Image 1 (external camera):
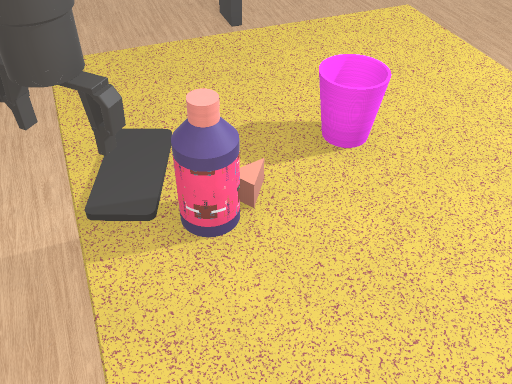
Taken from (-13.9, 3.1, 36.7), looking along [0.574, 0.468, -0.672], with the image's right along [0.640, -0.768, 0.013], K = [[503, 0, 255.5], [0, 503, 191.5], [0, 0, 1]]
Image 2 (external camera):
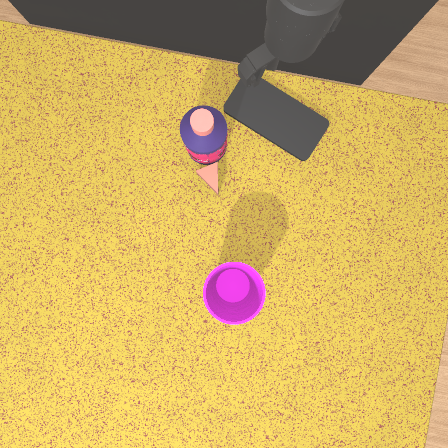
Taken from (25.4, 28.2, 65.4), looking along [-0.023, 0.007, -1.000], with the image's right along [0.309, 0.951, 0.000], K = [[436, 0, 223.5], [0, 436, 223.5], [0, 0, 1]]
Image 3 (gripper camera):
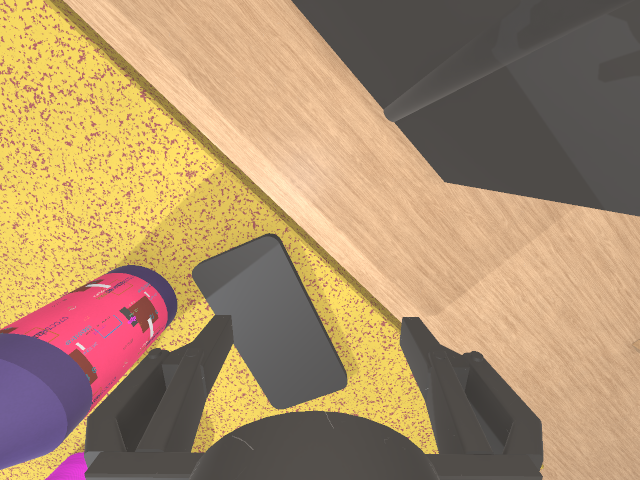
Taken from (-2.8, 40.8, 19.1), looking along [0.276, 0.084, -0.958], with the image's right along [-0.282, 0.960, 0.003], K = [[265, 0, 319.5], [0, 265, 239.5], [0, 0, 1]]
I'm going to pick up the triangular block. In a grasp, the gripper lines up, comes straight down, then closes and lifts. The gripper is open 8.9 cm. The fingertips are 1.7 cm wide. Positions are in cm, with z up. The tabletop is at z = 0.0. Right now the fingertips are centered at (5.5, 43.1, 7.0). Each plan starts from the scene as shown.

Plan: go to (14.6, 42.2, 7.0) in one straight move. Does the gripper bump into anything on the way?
No.

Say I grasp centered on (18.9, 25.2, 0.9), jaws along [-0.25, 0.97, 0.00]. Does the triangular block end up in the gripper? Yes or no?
No

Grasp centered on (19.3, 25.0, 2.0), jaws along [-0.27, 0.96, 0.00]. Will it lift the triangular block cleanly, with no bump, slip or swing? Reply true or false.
false

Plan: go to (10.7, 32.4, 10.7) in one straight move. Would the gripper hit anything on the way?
Yes

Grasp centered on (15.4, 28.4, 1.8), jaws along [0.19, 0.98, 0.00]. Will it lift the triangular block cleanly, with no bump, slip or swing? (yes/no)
no
